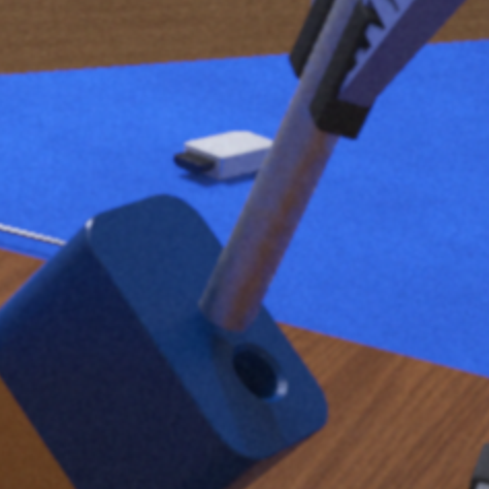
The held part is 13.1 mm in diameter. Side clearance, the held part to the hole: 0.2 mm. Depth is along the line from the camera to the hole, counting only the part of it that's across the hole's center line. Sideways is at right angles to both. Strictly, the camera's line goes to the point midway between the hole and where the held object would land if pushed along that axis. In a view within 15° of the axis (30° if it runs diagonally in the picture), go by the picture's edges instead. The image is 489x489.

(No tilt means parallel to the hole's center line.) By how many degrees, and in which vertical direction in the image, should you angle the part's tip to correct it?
21° up

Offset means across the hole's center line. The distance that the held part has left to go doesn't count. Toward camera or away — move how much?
2 mm away from the camera.

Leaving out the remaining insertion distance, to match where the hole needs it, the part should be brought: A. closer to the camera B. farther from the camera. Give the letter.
B

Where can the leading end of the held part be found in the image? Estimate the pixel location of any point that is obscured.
(225, 314)

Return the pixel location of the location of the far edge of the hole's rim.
(272, 360)

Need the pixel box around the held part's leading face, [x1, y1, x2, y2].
[199, 297, 251, 331]

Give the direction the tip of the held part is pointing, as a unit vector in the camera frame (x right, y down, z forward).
[-0.36, 0.79, 0.50]

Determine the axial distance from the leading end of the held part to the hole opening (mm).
4

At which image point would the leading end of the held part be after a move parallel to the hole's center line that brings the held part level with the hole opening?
(213, 324)

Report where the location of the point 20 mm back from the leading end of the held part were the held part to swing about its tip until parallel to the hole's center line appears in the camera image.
(279, 266)

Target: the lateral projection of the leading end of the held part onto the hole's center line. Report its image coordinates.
(271, 361)
